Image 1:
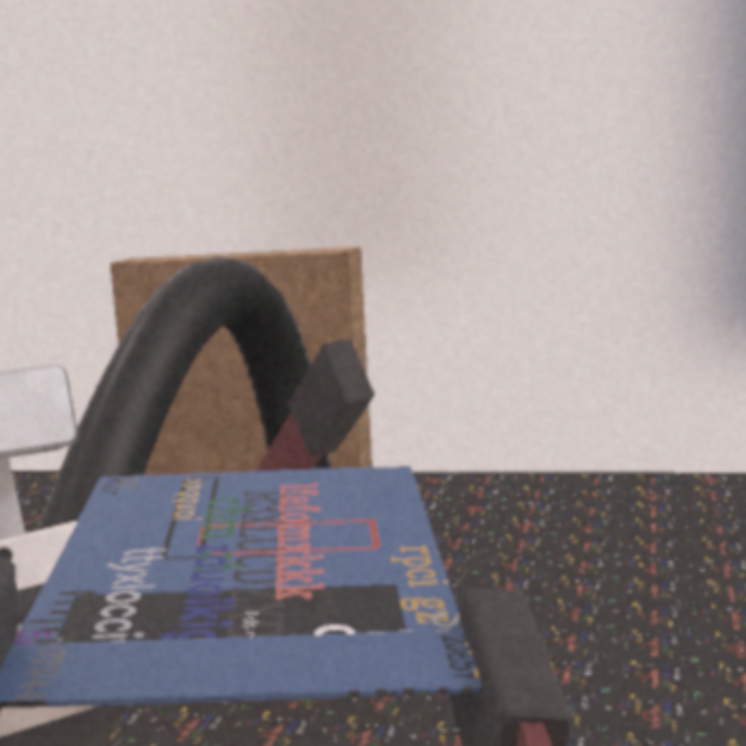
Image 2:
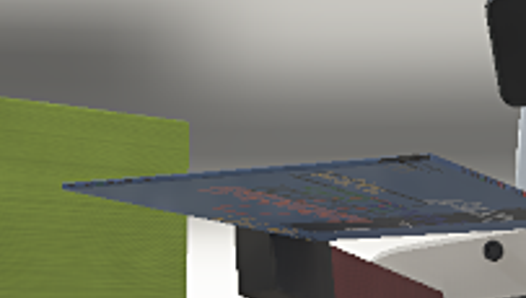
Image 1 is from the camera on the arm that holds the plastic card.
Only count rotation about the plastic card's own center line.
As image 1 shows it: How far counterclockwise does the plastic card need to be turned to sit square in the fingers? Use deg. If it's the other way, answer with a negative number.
-6.3

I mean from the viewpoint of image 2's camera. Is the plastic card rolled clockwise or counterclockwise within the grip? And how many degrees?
clockwise, 6.3°
